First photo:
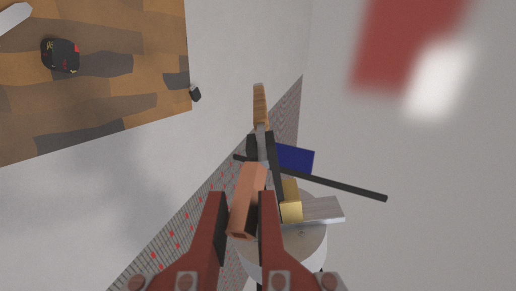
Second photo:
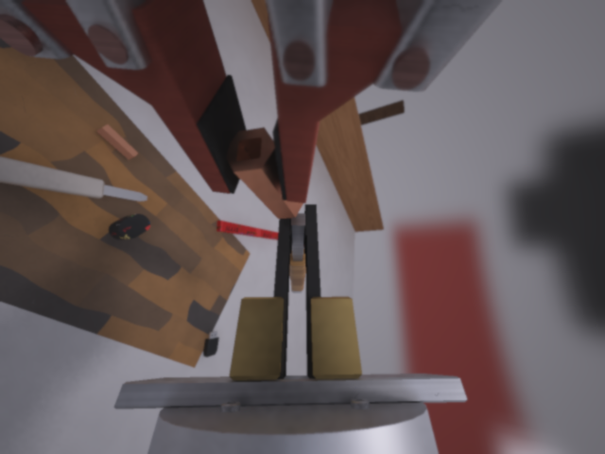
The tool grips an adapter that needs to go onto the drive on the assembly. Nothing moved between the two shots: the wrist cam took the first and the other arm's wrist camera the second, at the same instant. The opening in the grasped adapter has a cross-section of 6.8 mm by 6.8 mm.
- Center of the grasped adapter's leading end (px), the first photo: (254, 168)
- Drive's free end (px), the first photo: (263, 165)
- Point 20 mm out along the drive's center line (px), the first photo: (265, 191)
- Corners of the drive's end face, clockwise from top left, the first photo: (257, 162), (268, 160), (269, 168), (259, 170)
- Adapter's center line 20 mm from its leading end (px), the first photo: (246, 201)
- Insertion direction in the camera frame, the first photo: [-0.02, -0.58, 0.81]
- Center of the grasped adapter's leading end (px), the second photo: (287, 204)
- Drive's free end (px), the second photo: (298, 219)
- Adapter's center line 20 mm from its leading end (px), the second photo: (270, 180)
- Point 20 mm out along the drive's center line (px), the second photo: (298, 190)
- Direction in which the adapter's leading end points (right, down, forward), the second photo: [0.19, 0.31, 0.93]
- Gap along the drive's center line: 6.0 mm
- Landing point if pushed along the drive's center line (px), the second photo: (287, 211)
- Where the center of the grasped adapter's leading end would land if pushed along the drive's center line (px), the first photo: (254, 161)
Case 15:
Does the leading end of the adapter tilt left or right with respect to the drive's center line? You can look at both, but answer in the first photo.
Right
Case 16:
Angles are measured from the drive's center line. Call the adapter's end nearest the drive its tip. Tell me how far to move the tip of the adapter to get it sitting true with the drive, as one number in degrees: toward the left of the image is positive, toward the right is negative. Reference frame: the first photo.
11.4°
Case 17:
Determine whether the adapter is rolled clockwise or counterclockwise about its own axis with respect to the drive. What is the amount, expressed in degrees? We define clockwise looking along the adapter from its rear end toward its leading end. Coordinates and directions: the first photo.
Clockwise, 1.0°
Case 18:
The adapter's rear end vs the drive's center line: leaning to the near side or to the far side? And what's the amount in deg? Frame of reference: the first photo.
Far side, 13.5°
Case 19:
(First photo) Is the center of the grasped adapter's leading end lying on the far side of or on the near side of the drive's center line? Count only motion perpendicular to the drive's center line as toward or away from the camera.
Near side
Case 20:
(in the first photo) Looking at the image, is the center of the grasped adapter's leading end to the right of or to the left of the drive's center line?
Left
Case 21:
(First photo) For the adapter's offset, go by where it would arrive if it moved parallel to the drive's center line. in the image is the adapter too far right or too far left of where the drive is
too far left
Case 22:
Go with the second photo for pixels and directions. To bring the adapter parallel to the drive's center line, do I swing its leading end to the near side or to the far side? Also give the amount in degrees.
Near side, 10.9°
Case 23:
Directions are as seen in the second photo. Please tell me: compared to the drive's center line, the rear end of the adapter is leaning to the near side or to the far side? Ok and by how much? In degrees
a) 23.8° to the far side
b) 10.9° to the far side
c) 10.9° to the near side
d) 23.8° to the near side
c
